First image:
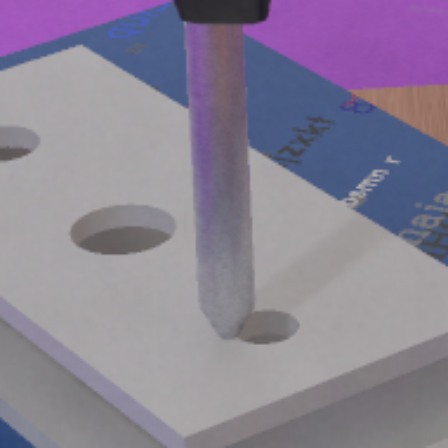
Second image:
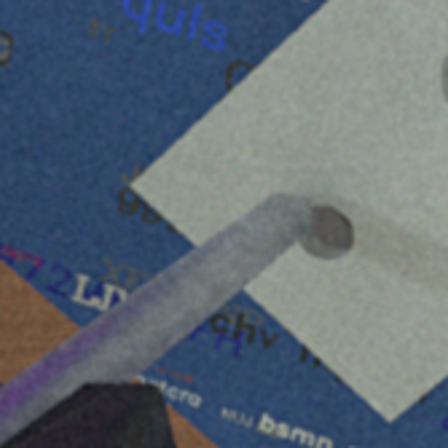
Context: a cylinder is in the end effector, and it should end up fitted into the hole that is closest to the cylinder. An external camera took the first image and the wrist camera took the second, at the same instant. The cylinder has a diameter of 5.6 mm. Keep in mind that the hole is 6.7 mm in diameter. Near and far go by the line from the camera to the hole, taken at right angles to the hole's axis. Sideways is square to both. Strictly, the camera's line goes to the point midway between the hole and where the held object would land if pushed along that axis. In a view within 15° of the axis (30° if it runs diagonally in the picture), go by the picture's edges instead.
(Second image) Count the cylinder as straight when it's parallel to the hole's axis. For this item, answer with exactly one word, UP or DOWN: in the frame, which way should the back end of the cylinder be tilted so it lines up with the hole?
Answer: UP
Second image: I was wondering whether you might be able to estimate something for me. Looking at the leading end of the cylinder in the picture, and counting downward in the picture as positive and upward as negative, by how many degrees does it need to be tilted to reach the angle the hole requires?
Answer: +3°
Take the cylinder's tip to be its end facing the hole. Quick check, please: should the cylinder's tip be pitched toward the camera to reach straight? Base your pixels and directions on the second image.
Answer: Yes
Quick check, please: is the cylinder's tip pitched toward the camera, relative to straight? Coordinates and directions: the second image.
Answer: No
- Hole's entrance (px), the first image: [265, 327]
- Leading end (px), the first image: [228, 334]
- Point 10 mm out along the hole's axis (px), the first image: [258, 236]
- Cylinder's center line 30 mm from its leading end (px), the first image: [214, 49]
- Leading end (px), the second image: [302, 204]
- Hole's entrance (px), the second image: [324, 232]
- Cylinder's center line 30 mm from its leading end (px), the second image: [104, 356]
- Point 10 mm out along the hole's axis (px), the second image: [267, 273]
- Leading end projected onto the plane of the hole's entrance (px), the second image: [303, 203]
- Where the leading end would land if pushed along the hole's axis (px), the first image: [228, 336]
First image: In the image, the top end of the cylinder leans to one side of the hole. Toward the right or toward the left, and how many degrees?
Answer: Toward the right, 2°
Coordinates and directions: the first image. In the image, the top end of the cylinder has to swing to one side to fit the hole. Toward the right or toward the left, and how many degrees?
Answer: Toward the left, 2°
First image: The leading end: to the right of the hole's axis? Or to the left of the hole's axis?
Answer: Left
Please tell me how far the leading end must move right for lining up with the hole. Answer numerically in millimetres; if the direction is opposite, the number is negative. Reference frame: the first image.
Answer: 3.7
